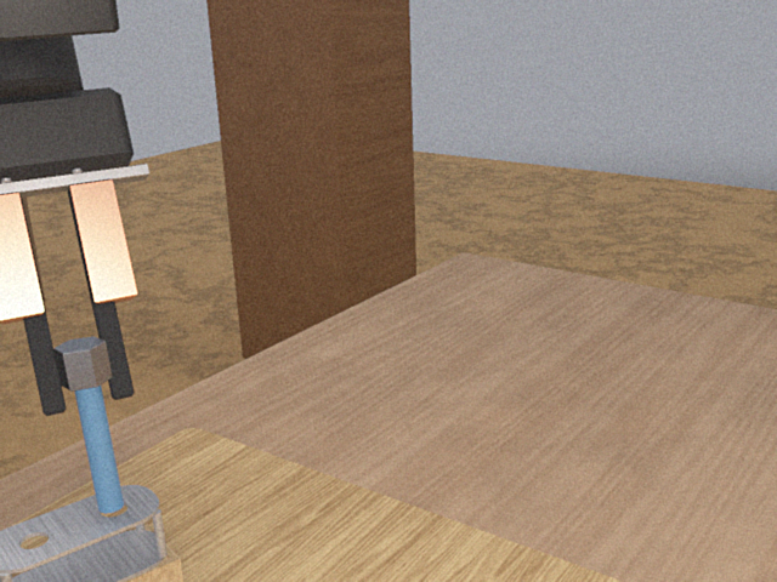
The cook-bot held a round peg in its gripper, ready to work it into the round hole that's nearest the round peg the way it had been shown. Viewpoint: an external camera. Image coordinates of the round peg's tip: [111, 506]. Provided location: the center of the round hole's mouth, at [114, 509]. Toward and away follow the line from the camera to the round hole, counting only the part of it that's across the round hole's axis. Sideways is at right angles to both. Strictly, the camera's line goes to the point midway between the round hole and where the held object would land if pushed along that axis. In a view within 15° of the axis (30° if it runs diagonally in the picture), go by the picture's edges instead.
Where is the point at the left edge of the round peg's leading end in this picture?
[98, 509]
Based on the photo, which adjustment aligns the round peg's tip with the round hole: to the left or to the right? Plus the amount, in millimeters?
right, 1 mm
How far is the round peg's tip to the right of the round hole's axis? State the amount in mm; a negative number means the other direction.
-1
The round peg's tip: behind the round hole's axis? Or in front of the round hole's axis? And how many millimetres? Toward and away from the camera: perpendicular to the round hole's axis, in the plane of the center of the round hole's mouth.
in front, 1 mm
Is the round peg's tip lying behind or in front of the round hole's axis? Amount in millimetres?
in front, 1 mm
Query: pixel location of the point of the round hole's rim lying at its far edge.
[112, 502]
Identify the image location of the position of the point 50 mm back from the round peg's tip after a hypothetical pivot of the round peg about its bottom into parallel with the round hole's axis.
[97, 424]
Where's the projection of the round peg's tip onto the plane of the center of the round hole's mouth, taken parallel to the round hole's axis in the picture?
[112, 510]
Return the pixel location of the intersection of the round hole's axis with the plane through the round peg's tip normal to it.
[113, 505]
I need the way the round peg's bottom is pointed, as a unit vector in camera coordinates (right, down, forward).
[0.09, 0.96, 0.28]
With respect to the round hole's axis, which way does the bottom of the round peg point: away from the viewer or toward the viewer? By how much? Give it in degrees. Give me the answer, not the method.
toward, 5°
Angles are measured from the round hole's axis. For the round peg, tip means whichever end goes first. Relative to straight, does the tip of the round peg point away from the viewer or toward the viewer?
toward
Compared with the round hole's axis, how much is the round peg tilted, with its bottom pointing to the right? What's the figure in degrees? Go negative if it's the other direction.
1
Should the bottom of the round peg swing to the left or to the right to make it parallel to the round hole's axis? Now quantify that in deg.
left, 1°
